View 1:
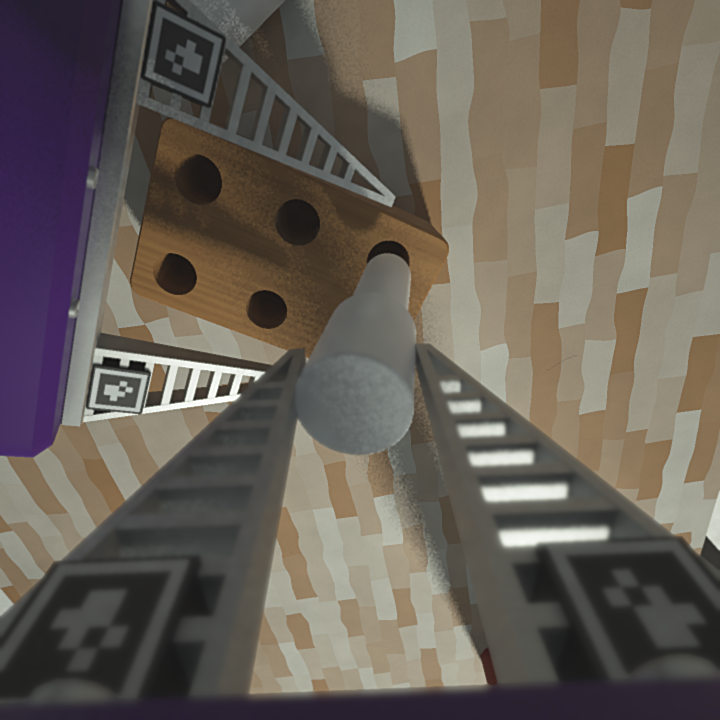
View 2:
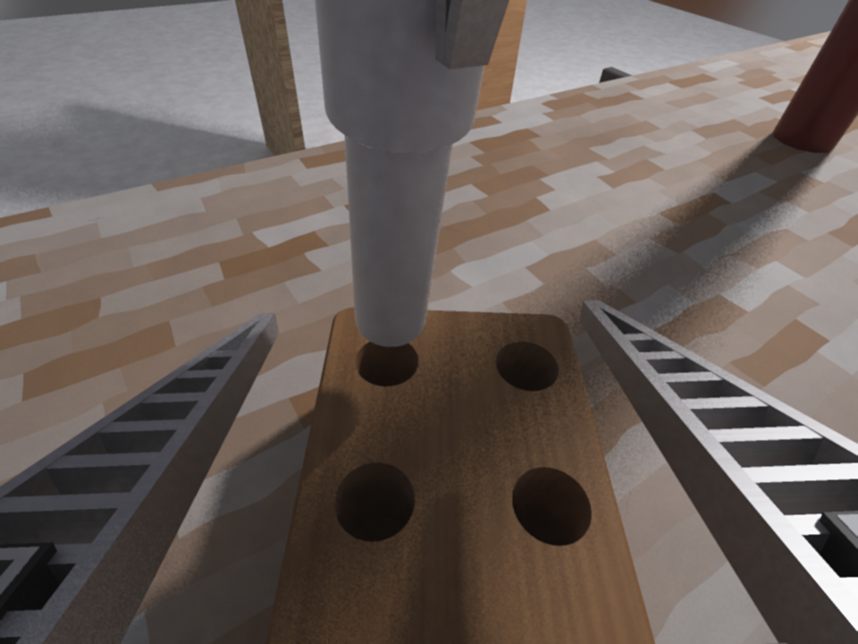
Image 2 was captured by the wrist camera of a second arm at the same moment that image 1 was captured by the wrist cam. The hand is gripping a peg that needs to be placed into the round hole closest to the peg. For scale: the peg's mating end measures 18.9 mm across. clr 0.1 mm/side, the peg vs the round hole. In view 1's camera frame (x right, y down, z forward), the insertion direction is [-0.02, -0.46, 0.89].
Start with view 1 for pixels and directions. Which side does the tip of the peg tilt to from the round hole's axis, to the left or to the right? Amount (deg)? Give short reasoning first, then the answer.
Tip at (387, 275)
50 mm back along its center line: (375, 320)
If it were straight, that would be at (400, 322)
The difference has a component of 23.1 px to the left
At about 3.31 px/mm, that's 23.1 / 3.31 = 7.0 mm
Its rear end leans asin(7.0 / 50) = 8° that way, so its tip points to the right
=> right, 8°
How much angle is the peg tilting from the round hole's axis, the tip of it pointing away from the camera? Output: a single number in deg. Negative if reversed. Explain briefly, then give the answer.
Tip at (387, 275)
50 mm back along its center line: (375, 320)
If it were straight, that would be at (400, 322)
The difference has a component of 7.5 px nearer to the camera
At about 3.06 px/mm, that's 7.5 / 3.06 = 2.5 mm
Its rear end leans asin(2.5 / 50) = 3° that way, so its tip points further from the camera
=> +3
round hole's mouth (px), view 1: (388, 262)
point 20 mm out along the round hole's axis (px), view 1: (392, 274)
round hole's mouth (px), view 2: (387, 360)
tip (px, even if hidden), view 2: (390, 321)
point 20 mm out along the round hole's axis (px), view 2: (385, 314)
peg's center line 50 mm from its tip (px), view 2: (398, 164)
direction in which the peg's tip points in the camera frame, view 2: [-0.10, 0.58, 0.81]
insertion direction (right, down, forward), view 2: [-0.04, 0.69, 0.72]
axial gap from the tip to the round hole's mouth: 18.6 mm
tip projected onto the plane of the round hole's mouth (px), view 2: (391, 363)
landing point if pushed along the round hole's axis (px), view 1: (384, 263)
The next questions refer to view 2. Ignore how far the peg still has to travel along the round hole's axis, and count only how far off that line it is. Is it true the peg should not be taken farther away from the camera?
No
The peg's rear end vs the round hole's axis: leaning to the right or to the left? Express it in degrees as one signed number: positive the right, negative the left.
+2
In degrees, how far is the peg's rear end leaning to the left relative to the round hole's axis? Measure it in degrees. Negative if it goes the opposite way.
-2
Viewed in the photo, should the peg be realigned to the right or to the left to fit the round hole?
Left
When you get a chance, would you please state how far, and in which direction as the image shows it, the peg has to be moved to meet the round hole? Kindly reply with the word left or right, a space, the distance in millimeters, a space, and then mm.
left 1.2 mm
